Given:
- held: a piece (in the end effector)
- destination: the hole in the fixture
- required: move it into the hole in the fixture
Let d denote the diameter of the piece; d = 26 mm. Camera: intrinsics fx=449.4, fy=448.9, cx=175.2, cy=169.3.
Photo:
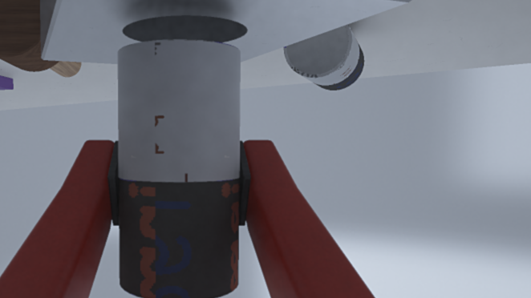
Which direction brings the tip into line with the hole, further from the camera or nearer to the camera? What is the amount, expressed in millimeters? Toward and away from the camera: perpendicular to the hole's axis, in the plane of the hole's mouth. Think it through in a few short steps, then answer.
Tip at [179, 52], hole at [184, 32]
Gap along the axis ≈ 4.1 mm
Pushed straight in, it lands at [179, 32]
Its miss has a component of 0.2 px nearer to the camera
Scale that way ≈ 1.14 px/mm
Offset = 0.2 / 1.14 = 0.2 mm
Final answer: Further, 0.2 mm
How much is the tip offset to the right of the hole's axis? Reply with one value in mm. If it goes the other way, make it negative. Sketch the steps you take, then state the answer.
Tip at [179, 52], hole at [184, 32]
Gap along the axis ≈ 4.1 mm
Pushed straight in, it lands at [179, 32]
Its miss has a component of 5.8 px to the left
Scale that way ≈ 4.71 px/mm
Offset = 5.8 / 4.71 = 1.2 mm
Final answer: -1.2
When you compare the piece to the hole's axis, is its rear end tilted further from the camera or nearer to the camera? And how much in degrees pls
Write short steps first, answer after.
Tip at [179, 52]
50 mm back along its center line: [178, 282]
If it were straight, that would be at [178, 282]
The difference has a component of 0.0 px further from the camera
At about 1.43 px/mm, that's 0.0 / 1.43 = 0.0 mm
Its rear end leans asin(0.0 / 50) = 0° that way
Final answer: 0 degrees
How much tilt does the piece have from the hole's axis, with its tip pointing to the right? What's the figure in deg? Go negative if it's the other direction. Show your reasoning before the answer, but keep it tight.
Tip at [179, 52]
50 mm back along its center line: [178, 282]
If it were straight, that would be at [178, 282]
The difference has a component of 0.0 px to the right
At about 4.55 px/mm, that's 0.0 / 4.55 = 0.0 mm
Its rear end leans asin(0.0 / 50) = 0° that way
Final answer: 0
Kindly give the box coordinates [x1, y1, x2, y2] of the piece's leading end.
[117, 38, 240, 62]
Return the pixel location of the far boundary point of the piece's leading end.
[179, 62]
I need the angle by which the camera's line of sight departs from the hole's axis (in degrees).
77 degrees
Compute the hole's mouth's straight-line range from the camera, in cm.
10.0 cm
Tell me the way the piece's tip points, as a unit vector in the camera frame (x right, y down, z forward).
[0.00, -1.00, -0.06]
